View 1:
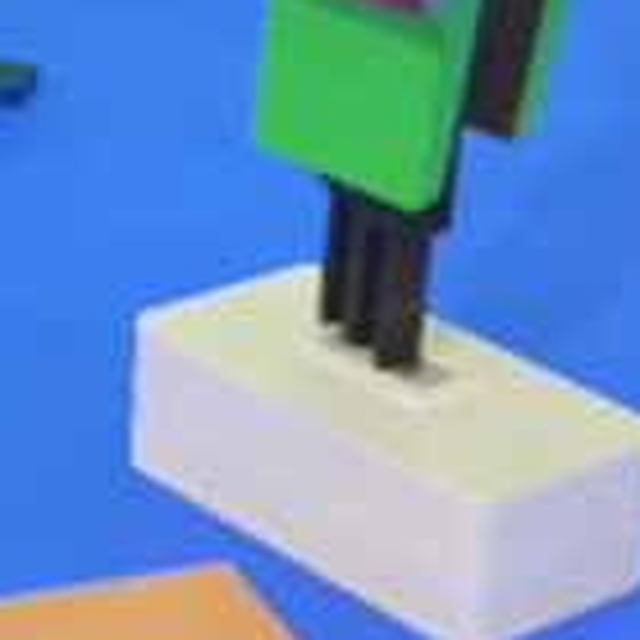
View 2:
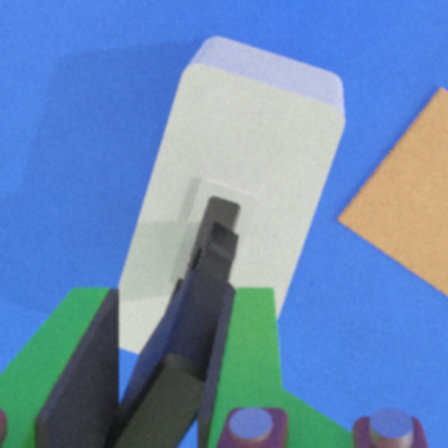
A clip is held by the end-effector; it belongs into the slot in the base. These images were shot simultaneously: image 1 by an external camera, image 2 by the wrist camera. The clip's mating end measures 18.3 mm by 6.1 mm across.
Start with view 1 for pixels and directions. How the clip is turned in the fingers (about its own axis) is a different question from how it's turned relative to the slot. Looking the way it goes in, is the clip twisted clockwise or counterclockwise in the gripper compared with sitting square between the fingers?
It's twisted clockwise in the gripper.

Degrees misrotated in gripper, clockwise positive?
+31.2°

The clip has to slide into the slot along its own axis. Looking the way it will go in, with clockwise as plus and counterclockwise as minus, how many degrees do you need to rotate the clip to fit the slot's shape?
-13.5°

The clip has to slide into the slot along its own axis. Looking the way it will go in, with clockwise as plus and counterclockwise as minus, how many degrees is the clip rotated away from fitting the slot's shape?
+13.5°

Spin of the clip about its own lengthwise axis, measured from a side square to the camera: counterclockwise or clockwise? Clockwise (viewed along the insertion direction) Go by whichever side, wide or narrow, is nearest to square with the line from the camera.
Counterclockwise

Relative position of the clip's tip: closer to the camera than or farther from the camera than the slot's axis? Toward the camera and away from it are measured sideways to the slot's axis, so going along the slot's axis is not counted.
Farther

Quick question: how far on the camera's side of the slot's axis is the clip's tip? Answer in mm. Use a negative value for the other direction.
-2.9
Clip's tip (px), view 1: (366, 342)
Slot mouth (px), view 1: (389, 356)
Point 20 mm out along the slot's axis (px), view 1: (402, 211)
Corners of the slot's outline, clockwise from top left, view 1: (318, 337), (358, 324), (462, 375), (421, 389)
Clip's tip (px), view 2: (207, 259)
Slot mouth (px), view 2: (212, 240)
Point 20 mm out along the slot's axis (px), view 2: (192, 307)
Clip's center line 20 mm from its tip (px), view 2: (186, 326)
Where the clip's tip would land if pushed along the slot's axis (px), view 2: (207, 258)
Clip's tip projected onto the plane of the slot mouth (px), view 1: (366, 345)
